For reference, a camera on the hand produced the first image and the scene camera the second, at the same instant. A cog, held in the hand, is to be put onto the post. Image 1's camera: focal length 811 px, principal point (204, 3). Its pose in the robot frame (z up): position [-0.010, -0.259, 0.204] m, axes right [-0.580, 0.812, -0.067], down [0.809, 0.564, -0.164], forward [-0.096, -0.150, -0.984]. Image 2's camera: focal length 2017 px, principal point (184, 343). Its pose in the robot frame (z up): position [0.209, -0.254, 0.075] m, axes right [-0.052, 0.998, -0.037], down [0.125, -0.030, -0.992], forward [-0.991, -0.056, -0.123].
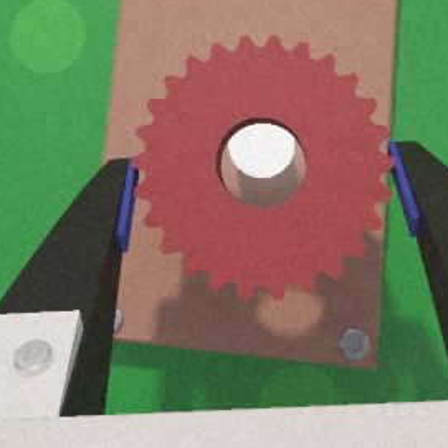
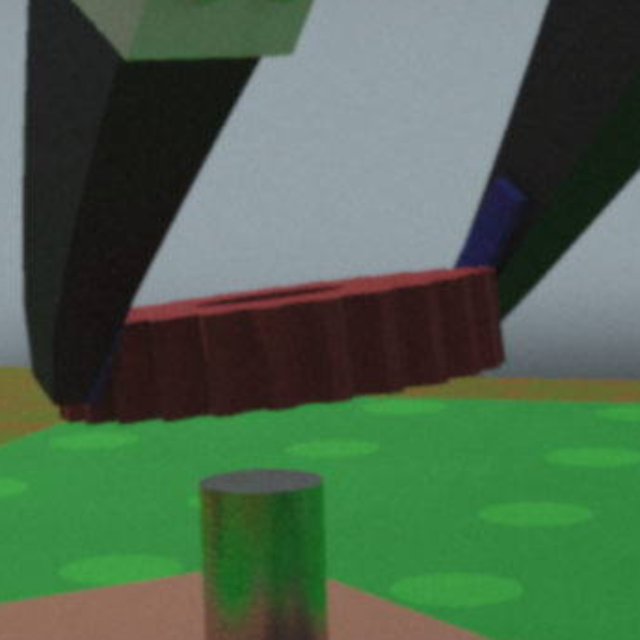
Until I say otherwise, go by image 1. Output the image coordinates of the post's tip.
(261, 144)
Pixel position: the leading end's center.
(263, 166)
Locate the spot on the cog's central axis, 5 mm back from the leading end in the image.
(261, 164)
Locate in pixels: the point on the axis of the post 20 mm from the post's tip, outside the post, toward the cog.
(261, 144)
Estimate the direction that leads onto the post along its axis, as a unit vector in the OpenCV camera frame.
[0.07, 0.16, 0.98]
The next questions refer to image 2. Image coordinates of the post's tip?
(261, 480)
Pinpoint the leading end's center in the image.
(281, 388)
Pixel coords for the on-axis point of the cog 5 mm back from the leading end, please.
(275, 342)
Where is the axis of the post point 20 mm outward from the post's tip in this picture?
(255, 299)
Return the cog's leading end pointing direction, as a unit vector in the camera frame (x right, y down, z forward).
[0.13, 0.99, 0.06]
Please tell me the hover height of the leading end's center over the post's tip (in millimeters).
10.7 mm
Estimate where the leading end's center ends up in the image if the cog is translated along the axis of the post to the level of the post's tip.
(284, 485)
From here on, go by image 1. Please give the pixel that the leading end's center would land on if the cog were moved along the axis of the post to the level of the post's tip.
(262, 164)
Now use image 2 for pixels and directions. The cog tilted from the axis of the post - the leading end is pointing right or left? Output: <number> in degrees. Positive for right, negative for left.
6
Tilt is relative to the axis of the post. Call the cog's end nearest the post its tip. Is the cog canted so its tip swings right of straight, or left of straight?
Right
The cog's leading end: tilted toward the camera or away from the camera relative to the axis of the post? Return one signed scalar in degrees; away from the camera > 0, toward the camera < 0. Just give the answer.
-3
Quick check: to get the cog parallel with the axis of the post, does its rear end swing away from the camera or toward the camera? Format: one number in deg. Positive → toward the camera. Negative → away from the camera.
3
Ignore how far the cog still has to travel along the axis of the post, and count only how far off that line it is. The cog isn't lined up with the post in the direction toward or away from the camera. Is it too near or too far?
Too near
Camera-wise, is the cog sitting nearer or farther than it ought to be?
nearer
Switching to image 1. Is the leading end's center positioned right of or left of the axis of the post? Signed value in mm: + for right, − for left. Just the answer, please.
0.2
